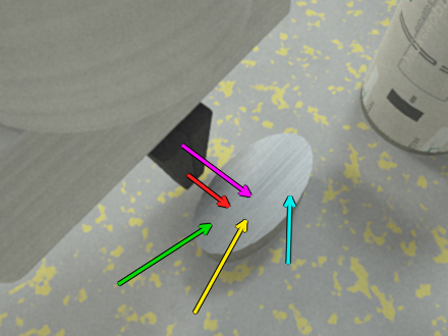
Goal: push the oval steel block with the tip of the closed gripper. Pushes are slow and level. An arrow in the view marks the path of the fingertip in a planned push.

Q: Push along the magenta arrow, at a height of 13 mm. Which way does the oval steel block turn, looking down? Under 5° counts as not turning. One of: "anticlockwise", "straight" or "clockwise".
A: straight
